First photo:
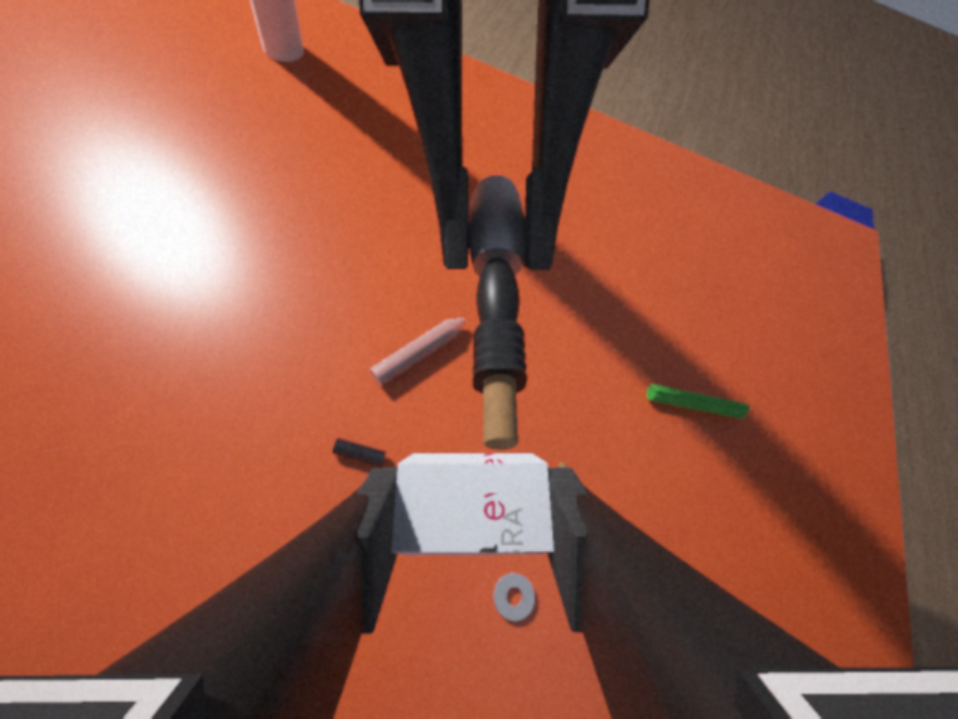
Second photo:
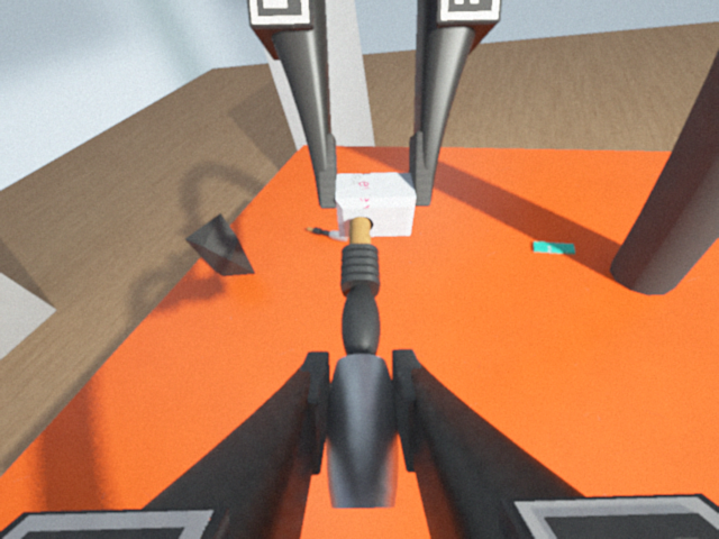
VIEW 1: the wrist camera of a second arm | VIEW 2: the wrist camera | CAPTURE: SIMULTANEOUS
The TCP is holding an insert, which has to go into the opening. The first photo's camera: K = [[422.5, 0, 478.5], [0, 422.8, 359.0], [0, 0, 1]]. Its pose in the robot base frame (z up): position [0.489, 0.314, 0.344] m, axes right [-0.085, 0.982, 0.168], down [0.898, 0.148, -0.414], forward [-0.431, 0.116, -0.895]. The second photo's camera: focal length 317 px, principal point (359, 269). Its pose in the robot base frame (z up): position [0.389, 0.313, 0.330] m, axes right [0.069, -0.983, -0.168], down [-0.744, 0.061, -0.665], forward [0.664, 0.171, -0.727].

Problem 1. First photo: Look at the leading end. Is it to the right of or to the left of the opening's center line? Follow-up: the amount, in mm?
Right, 1 mm

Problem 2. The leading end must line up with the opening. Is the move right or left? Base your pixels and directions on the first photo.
Left

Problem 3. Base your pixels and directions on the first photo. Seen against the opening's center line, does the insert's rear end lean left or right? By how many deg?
0 degrees

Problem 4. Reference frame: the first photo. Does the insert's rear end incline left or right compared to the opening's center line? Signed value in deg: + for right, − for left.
0

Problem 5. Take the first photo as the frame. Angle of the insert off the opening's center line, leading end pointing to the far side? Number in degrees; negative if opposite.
-5

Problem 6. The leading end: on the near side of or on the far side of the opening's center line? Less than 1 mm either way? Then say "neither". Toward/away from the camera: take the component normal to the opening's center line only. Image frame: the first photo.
Near side

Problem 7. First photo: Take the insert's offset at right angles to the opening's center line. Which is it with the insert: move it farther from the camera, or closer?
Move it farther from the camera, 3 mm.
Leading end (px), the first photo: (500, 444)
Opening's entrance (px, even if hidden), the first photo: (494, 463)
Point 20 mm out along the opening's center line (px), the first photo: (492, 369)
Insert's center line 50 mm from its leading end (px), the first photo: (496, 254)
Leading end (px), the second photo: (359, 223)
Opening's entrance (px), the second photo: (362, 224)
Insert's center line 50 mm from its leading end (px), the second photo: (361, 380)
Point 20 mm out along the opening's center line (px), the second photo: (364, 269)
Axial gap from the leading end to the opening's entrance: 3 mm
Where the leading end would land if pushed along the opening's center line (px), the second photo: (359, 217)
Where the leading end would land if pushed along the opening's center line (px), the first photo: (501, 459)

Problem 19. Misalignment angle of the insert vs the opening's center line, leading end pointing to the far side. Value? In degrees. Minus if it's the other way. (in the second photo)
-5

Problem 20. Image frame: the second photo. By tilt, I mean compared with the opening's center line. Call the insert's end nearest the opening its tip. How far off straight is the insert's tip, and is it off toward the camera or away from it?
5°, toward the camera

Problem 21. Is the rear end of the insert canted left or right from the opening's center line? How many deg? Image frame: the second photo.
Left, 1 degree
